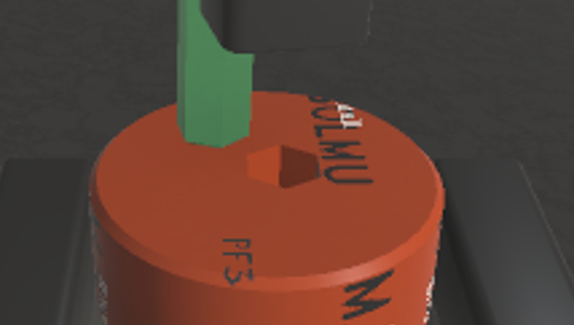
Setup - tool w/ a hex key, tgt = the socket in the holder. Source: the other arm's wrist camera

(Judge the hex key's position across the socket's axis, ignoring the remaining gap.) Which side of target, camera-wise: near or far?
Far.

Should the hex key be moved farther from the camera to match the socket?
No

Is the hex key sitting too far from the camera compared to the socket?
Yes

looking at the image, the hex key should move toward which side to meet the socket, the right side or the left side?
the right side

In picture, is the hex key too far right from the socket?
No

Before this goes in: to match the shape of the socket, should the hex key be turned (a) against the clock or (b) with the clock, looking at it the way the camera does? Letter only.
b
